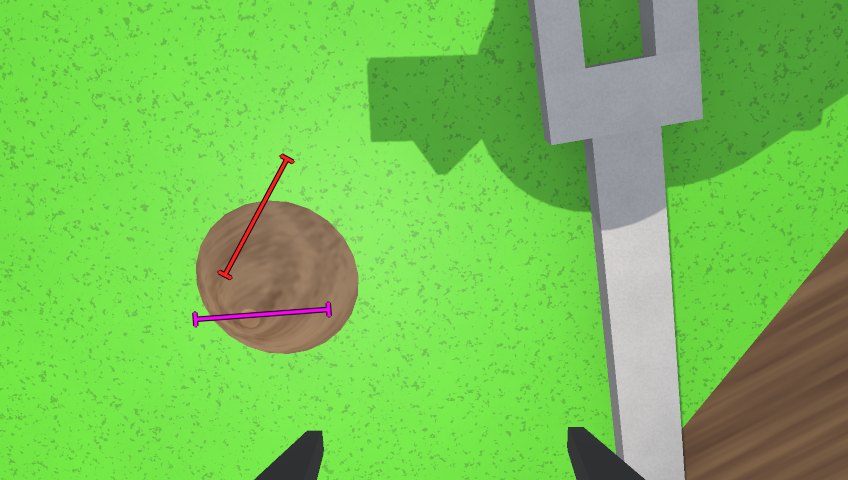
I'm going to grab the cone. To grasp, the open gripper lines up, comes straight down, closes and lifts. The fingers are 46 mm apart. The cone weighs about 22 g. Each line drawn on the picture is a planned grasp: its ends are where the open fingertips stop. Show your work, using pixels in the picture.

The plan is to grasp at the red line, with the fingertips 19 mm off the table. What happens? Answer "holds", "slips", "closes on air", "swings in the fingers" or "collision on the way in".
Open fingertips: (224, 274) and (287, 158)
Way in: a finger hits the cone at (224, 286).
Answer: collision on the way in
